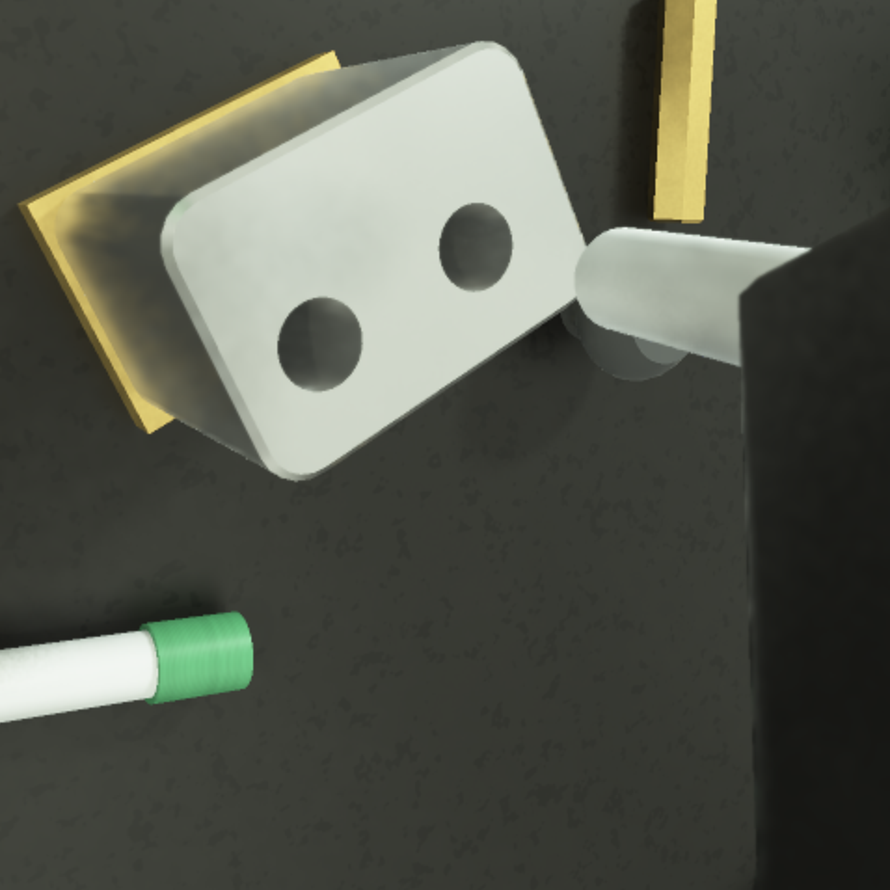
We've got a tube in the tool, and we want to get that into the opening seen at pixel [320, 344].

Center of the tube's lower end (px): [614, 277]
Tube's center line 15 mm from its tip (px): [724, 299]
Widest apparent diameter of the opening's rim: 95 px
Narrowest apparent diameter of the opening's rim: 84 px
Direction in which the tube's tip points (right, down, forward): [-0.30, -0.13, 0.94]
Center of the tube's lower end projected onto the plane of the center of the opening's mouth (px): [455, 259]
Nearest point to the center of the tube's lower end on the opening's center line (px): [459, 384]
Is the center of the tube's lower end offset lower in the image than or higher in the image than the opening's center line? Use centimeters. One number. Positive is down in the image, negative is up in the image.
-1.11
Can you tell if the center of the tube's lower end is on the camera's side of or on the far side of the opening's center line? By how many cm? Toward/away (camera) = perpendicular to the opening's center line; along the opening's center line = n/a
Far side, 1.39 cm
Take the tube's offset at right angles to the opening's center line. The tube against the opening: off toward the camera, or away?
away
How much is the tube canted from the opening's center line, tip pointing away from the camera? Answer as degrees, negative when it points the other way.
+10
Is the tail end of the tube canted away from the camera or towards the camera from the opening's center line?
Towards
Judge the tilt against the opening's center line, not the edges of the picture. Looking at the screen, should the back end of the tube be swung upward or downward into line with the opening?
upward
